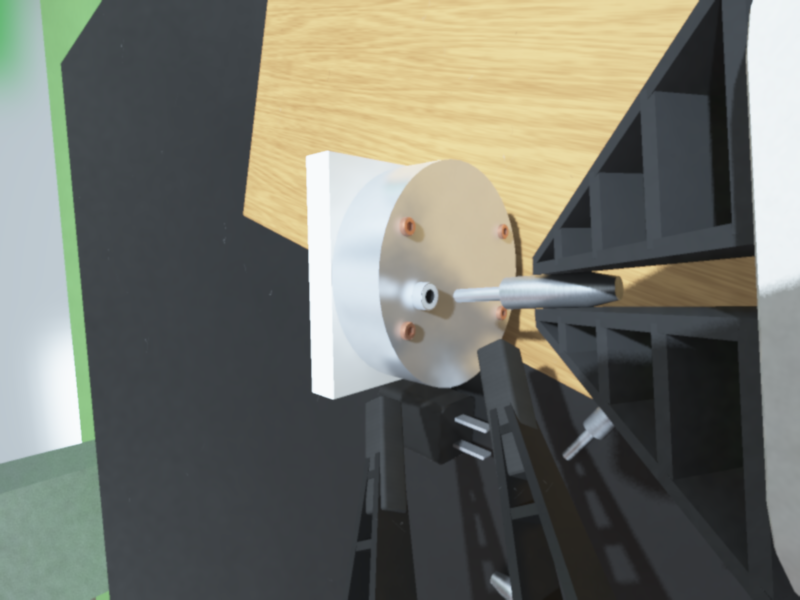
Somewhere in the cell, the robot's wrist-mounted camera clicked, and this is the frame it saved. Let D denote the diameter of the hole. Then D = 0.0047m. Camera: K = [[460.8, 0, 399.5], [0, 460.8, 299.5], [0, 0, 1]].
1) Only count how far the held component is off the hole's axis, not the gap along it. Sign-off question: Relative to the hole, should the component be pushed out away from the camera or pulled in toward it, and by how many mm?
In toward the camera, 3 mm
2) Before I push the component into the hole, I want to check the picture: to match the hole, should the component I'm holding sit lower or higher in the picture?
lower
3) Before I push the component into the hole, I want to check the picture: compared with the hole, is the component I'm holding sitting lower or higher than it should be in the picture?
higher
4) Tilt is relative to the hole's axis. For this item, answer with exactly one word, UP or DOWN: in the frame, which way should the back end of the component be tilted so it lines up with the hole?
DOWN
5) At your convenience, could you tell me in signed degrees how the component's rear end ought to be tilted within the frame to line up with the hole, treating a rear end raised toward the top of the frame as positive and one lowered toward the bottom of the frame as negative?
-6°
